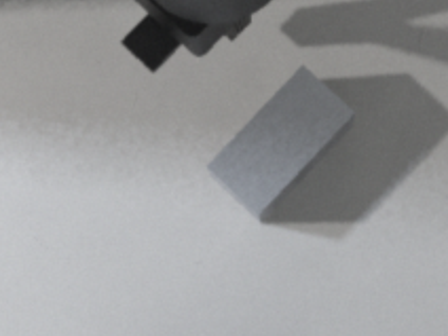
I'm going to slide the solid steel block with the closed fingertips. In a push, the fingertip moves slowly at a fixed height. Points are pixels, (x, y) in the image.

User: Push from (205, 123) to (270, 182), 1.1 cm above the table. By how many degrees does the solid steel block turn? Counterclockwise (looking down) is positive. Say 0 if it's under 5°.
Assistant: 38
